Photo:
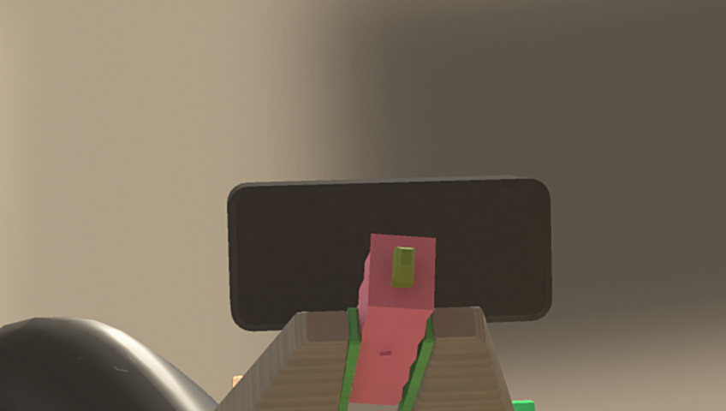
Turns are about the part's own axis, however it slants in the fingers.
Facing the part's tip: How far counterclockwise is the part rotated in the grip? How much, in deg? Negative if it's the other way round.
-6
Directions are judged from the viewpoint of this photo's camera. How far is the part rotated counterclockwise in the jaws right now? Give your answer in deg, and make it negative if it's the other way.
-6
